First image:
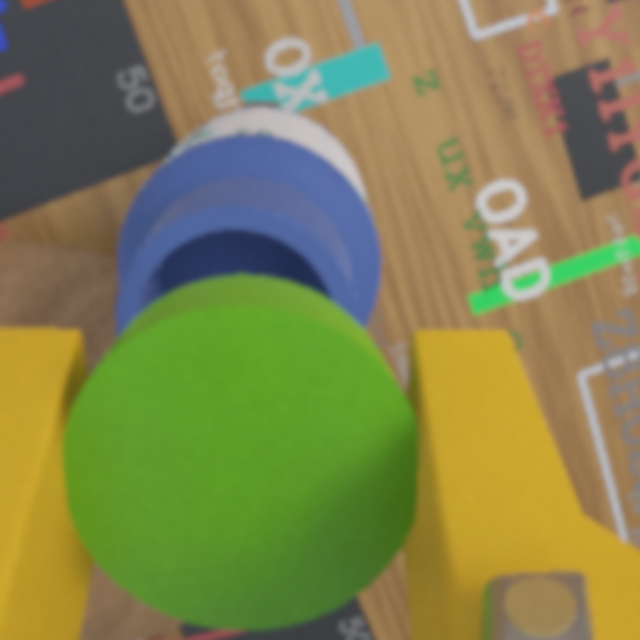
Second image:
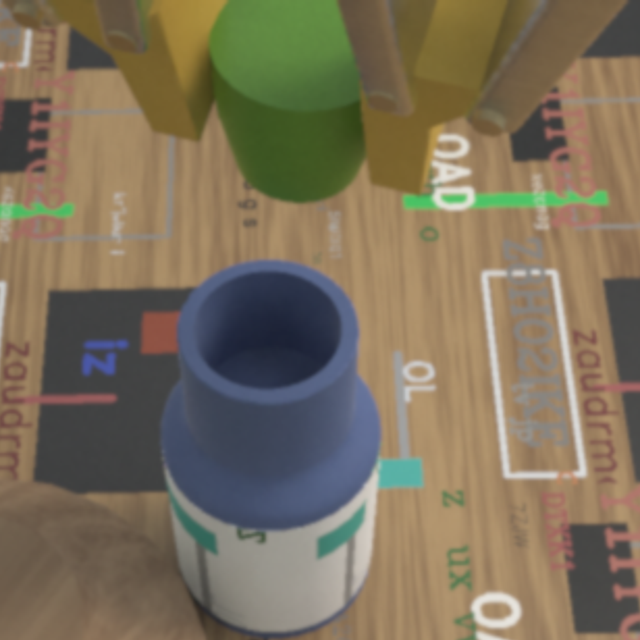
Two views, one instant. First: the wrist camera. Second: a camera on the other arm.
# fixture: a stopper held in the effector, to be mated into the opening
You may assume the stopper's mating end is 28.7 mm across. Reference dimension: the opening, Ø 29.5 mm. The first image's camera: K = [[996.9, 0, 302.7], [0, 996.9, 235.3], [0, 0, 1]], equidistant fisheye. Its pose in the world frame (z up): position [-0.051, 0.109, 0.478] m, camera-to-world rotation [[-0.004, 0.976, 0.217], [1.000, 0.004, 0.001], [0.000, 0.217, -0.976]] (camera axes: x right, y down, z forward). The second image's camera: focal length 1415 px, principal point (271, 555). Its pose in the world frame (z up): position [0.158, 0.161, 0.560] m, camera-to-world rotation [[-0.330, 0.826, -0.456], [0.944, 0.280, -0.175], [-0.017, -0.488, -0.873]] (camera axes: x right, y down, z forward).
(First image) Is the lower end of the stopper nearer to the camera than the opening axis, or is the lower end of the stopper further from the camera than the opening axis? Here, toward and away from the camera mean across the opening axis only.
nearer

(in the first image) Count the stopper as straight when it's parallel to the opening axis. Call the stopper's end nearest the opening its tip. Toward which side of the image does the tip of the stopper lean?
Left
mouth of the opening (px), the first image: (235, 326)
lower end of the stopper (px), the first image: (246, 376)
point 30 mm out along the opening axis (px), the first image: (219, 403)
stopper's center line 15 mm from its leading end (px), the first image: (244, 433)
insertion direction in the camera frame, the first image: [0.00, -0.22, 0.98]
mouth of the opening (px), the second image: (267, 328)
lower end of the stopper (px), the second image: (298, 155)
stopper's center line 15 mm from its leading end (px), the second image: (302, 89)
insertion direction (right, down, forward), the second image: [0.02, 0.49, 0.87]
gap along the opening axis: 41 mm
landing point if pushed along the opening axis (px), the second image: (298, 305)
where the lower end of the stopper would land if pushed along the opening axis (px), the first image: (261, 277)
